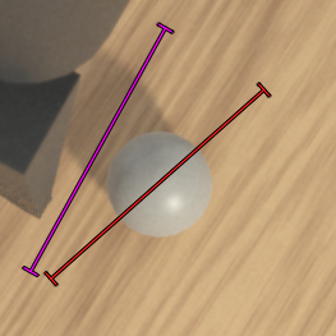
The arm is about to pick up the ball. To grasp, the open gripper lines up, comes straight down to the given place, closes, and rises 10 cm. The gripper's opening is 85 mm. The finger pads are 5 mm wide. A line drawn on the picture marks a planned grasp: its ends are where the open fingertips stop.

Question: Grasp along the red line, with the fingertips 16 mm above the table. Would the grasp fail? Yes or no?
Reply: No
